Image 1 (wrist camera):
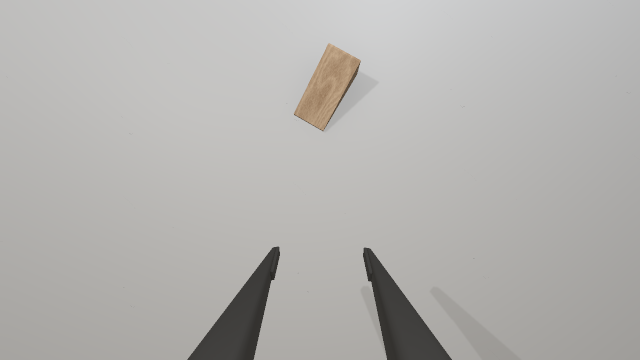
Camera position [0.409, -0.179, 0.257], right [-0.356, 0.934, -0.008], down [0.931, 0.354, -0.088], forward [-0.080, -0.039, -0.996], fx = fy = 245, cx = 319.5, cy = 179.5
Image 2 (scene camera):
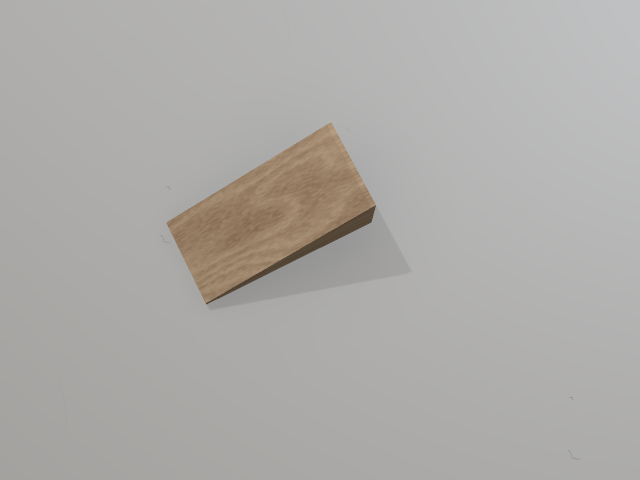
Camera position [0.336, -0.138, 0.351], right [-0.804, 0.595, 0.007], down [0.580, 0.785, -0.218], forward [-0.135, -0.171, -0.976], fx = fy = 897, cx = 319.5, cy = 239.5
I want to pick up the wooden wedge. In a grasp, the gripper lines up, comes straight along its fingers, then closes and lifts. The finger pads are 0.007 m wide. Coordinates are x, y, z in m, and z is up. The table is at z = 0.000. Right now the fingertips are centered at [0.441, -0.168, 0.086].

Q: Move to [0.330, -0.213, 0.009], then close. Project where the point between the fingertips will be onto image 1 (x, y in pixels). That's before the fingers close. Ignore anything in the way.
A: [318, 117]

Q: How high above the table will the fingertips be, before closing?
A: 0.009 m

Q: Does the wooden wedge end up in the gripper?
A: No.
